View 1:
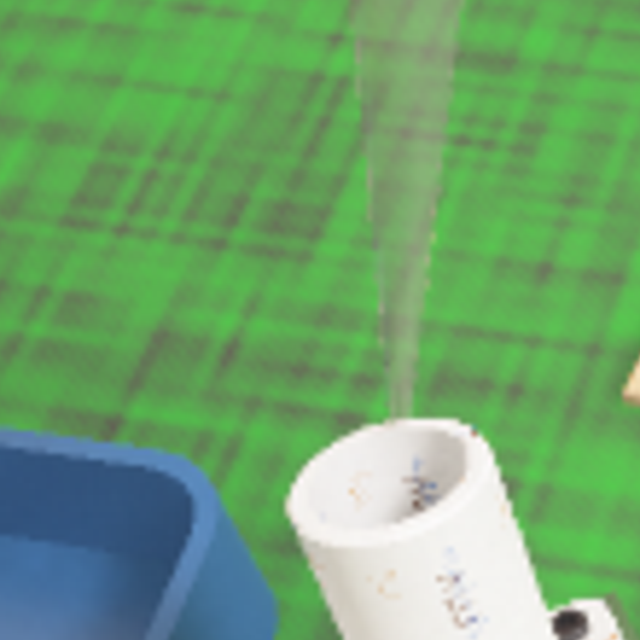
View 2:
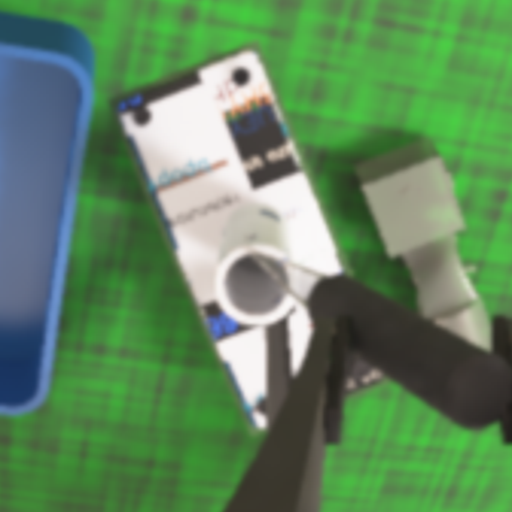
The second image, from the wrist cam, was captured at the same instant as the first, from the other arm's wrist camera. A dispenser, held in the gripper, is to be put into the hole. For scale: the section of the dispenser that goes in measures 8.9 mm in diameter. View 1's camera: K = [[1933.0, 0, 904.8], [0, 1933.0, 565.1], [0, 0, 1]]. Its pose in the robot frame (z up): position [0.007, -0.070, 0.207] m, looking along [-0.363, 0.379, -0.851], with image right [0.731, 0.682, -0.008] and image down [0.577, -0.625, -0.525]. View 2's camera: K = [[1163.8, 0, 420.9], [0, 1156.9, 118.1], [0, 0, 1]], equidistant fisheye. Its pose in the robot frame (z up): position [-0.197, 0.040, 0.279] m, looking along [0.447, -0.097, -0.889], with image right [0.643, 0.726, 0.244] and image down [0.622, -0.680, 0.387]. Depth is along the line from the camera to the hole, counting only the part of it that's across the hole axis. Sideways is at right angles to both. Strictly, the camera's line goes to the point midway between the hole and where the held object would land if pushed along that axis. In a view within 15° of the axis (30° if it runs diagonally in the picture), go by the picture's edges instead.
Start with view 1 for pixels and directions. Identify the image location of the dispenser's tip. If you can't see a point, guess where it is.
x=399, y=416
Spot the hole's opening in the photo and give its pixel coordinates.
x=388, y=476
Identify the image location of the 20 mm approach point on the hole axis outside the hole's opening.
x=310, y=278
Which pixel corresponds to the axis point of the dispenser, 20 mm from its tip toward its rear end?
x=402, y=222
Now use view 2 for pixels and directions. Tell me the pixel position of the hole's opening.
x=256, y=284
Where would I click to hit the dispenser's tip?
x=254, y=252
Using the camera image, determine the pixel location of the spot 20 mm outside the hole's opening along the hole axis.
x=255, y=308
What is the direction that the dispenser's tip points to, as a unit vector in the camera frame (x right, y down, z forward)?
[-0.44, -0.09, 0.89]
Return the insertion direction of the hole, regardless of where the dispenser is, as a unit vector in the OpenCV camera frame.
[-0.13, -0.09, 0.99]
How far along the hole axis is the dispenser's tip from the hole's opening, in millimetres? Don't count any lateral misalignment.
1.1 mm
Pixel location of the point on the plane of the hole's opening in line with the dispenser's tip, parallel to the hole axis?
x=254, y=251
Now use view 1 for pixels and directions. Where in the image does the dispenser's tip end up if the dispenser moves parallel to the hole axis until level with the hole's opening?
x=403, y=427
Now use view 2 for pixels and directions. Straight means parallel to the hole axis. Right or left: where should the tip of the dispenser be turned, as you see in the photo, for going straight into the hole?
right
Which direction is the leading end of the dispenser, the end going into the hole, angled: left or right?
left
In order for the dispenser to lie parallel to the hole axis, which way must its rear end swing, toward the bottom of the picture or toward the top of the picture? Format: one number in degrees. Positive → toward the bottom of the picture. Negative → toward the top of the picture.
-0.6
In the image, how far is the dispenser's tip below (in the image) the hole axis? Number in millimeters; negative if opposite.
-7.2
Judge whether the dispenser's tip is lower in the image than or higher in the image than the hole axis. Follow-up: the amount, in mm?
7.2 mm higher
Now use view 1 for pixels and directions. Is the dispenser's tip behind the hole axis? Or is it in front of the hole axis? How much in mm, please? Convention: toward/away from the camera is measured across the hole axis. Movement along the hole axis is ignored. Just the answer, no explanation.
6.6 mm behind
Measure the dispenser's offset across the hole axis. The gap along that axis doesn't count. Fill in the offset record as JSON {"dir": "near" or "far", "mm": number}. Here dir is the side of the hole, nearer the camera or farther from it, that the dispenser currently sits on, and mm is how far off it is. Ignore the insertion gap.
{"dir": "far", "mm": 6.6}
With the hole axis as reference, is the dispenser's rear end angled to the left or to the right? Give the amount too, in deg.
16.6° right
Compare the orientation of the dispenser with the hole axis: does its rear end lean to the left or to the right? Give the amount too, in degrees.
16.6° right
